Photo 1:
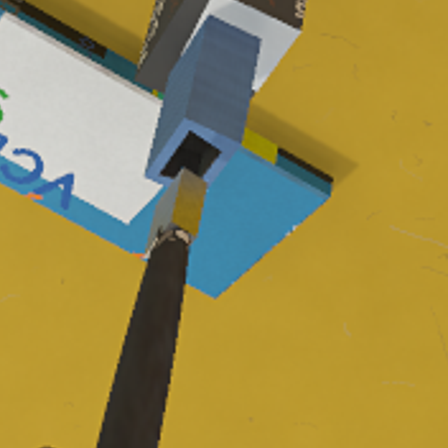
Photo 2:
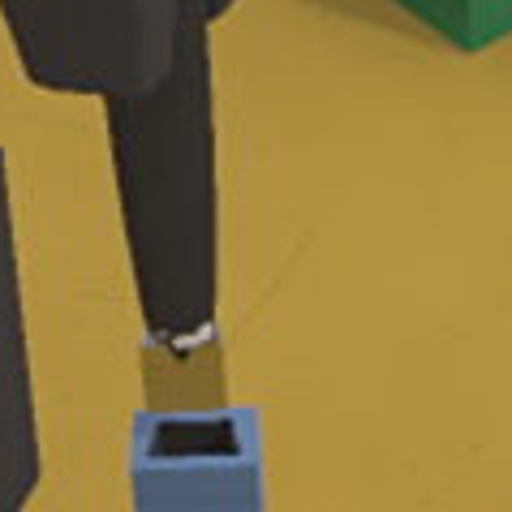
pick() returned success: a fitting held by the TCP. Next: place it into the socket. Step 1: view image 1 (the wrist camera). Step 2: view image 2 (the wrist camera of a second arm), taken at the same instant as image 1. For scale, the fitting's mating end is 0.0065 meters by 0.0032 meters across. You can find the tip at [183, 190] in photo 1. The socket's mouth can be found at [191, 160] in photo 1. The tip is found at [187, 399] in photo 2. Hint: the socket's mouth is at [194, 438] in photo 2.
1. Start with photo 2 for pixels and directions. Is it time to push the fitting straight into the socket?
Yes. It's lined up and straight, so guide it straight in.
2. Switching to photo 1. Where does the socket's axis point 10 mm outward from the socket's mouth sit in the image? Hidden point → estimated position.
[176, 228]
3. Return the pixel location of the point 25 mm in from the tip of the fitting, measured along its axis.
[141, 380]
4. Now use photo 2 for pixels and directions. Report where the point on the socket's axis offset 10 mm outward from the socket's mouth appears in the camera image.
[186, 353]
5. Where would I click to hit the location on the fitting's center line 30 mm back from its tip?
[160, 118]
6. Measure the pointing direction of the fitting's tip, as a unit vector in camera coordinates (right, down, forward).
[-0.08, 0.74, 0.67]
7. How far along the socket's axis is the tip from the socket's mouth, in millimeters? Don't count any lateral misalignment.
4.8 mm
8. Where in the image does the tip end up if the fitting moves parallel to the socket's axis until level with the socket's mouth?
[191, 440]
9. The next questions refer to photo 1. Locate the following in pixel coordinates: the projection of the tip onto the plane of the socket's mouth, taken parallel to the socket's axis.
[190, 158]
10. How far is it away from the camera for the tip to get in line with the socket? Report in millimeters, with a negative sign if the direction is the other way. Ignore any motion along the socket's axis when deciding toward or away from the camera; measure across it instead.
0.3
